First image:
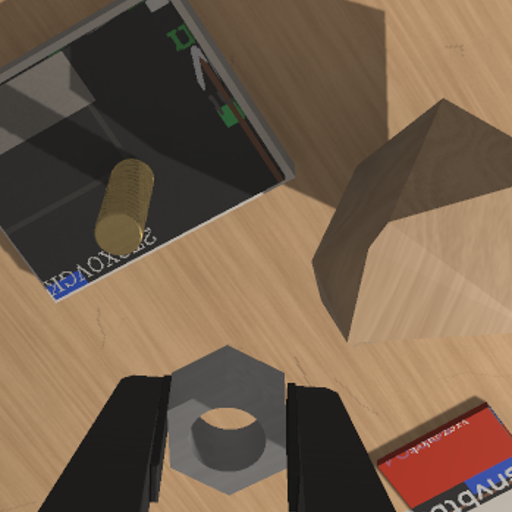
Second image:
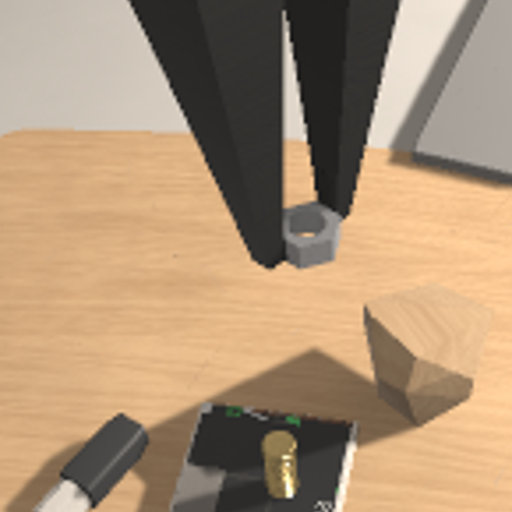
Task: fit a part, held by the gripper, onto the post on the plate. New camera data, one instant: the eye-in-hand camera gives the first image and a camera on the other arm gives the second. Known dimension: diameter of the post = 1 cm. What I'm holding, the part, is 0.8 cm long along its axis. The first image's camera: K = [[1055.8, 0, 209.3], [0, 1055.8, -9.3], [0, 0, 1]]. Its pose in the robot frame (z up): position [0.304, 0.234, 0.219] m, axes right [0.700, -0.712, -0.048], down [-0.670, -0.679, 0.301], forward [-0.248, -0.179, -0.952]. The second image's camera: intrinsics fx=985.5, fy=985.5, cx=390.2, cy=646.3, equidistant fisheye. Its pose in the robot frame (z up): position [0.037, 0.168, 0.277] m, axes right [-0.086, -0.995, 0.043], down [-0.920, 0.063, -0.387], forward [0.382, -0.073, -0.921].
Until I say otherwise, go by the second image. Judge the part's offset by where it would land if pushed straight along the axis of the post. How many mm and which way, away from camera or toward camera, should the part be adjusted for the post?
22.7 mm toward the camera.

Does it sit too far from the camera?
Yes.

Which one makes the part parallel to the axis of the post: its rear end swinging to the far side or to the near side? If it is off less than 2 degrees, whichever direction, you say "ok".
ok

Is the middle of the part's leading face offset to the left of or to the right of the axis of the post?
right

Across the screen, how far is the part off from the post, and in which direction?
11.5 mm to the right
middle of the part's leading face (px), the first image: (229, 398)
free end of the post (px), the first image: (118, 235)
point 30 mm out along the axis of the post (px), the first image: (95, 325)
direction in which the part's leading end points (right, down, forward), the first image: [0.05, -0.29, 0.96]
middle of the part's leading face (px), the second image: (307, 246)
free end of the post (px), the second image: (278, 443)
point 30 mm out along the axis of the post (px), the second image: (272, 381)
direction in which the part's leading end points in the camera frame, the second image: [-0.04, 0.39, 0.92]
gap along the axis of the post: 58.5 mm
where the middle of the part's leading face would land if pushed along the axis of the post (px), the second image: (312, 381)
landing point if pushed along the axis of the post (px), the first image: (238, 199)

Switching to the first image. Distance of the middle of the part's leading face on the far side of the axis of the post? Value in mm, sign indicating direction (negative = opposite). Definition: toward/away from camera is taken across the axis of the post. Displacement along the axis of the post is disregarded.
-11.9

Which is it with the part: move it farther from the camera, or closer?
Move it farther from the camera, 11.9 mm.
